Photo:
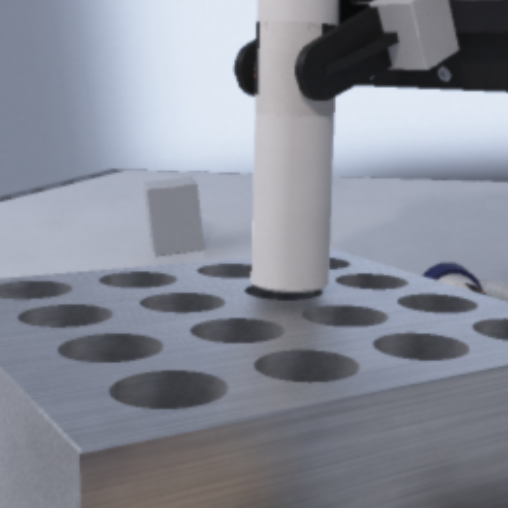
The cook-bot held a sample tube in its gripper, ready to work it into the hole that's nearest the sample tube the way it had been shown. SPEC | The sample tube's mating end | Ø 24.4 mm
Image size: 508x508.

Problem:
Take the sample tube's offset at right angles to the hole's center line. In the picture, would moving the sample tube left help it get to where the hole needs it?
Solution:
Yes
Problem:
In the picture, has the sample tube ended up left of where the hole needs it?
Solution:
No
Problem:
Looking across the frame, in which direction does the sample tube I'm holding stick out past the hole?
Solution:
To the right.
